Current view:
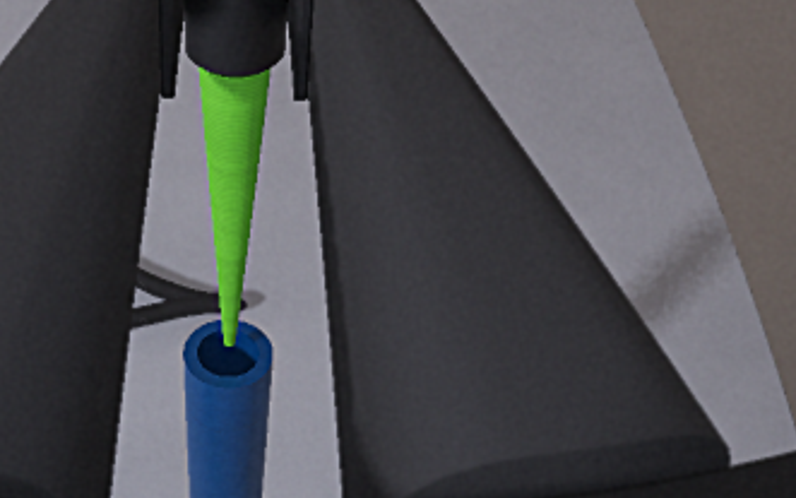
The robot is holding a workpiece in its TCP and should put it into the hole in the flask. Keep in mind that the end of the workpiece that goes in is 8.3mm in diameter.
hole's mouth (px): (228, 352)
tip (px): (229, 341)
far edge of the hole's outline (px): (228, 329)
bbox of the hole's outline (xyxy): [197, 329, 259, 376]
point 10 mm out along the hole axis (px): (229, 309)
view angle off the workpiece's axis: 38°
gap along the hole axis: 2 mm
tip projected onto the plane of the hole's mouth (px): (229, 349)
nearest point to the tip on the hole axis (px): (228, 344)
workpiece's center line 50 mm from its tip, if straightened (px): (235, 59)
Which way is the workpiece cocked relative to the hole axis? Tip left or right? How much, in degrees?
0°
